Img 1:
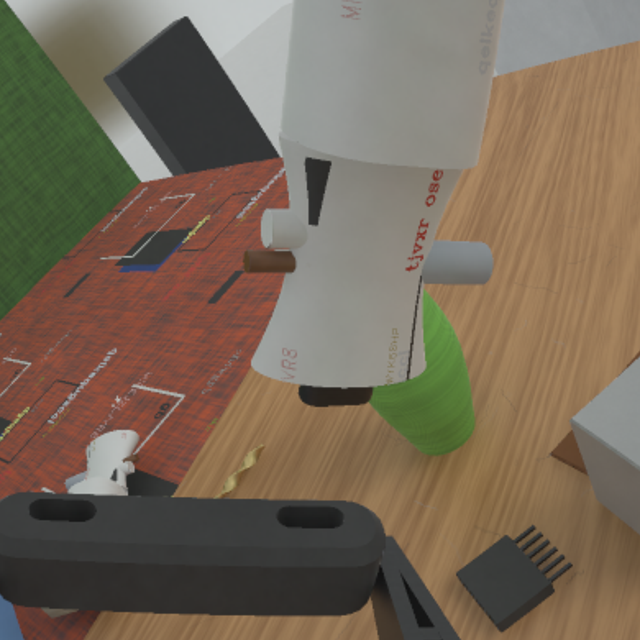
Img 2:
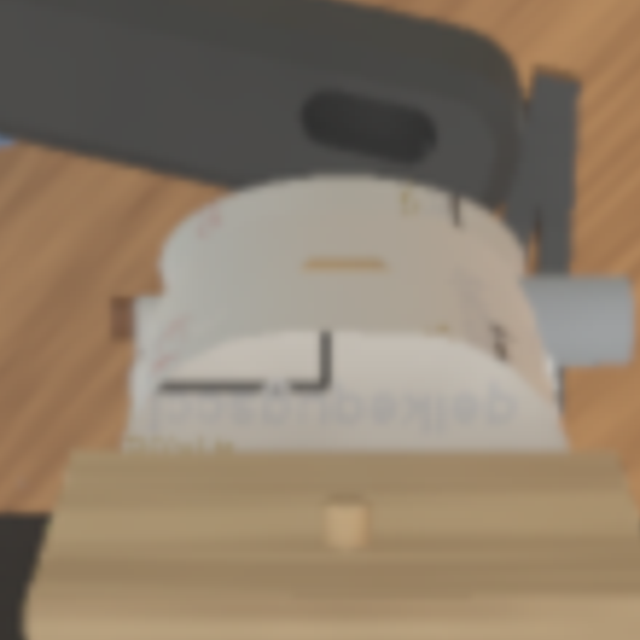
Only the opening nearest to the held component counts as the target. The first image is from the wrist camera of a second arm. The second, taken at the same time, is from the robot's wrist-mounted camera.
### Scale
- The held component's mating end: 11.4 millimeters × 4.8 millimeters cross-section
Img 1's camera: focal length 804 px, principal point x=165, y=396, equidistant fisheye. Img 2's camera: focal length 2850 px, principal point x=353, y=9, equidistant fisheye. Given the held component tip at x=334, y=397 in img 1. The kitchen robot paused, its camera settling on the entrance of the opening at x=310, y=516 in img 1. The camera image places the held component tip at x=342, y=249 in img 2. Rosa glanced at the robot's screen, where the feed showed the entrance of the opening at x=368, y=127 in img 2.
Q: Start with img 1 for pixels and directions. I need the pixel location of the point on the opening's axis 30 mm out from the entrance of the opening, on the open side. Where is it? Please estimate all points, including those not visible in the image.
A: x=335, y=375
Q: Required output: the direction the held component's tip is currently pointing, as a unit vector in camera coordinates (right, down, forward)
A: [-0.06, 0.85, 0.52]
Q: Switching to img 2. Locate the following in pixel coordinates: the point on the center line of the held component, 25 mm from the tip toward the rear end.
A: x=343, y=333
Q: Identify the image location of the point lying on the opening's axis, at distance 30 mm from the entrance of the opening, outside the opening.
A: x=342, y=242
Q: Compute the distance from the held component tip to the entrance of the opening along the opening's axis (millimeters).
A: 27.1
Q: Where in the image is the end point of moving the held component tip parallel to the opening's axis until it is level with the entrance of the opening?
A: x=366, y=144
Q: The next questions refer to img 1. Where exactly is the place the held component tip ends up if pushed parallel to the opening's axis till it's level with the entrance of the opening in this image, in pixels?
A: x=312, y=523
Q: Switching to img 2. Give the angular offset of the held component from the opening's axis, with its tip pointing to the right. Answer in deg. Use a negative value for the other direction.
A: -3
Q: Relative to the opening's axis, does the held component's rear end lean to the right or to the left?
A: right
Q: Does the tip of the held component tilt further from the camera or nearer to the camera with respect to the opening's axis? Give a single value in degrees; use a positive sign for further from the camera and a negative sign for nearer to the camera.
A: 7
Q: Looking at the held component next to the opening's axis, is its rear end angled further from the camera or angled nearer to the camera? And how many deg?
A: 7 degrees nearer
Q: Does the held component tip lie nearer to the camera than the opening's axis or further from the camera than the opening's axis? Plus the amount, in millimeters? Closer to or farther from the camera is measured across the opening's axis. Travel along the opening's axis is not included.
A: 1.5 mm further
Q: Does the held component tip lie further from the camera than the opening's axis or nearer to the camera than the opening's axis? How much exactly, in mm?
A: 1.5 mm further
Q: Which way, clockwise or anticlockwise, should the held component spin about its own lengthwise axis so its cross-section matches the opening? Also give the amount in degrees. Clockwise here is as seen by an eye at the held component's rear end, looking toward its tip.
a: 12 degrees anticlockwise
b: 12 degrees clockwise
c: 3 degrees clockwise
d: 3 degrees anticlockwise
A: b
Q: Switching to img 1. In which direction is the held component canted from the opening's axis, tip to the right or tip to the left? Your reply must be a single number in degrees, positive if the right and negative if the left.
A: -1
